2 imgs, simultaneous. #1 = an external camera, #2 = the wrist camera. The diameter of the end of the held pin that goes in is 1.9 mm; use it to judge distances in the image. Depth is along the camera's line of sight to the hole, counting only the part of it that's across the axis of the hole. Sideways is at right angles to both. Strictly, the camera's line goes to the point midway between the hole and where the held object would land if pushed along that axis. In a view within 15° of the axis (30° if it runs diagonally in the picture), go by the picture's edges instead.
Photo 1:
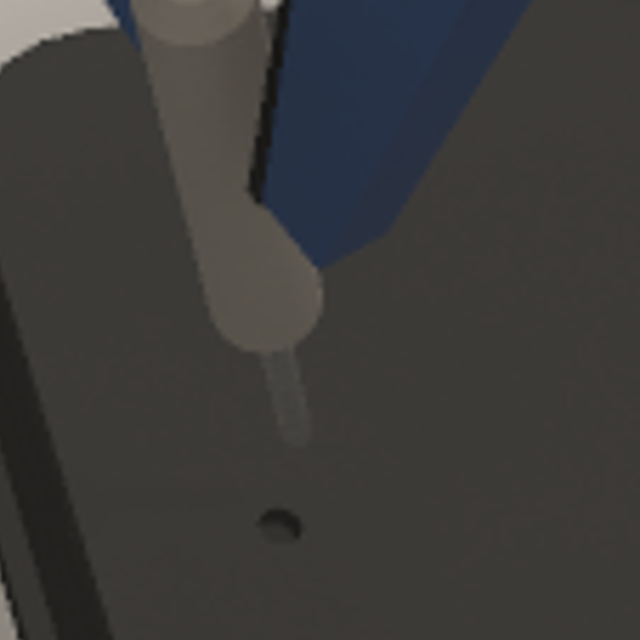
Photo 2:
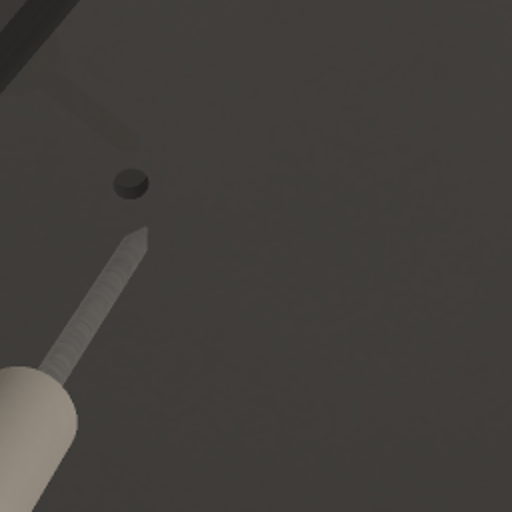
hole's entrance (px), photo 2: [131, 184]
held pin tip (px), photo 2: [145, 228]
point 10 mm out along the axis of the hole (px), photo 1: [313, 442]
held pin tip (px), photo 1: [299, 446]
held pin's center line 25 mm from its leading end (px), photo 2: [30, 408]
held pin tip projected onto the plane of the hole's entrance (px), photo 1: [273, 512]
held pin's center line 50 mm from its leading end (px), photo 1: [229, 144]
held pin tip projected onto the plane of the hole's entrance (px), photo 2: [138, 173]
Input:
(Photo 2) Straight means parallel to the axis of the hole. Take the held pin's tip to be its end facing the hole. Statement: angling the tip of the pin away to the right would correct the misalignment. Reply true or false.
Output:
false
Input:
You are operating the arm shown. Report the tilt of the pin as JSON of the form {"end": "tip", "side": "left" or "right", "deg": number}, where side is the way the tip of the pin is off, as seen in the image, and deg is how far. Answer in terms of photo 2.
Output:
{"end": "tip", "side": "right", "deg": 20}
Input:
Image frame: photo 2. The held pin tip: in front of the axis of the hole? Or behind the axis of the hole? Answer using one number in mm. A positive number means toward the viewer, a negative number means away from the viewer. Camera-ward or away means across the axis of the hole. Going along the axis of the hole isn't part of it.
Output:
0.9
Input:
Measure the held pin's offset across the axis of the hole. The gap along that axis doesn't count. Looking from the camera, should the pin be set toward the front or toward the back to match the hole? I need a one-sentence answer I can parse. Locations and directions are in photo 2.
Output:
It should be set toward the back.
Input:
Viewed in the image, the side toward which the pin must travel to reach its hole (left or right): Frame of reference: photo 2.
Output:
Left
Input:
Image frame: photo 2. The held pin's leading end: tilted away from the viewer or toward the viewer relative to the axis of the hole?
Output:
away
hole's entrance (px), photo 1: [280, 526]
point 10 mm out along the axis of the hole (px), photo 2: [139, 255]
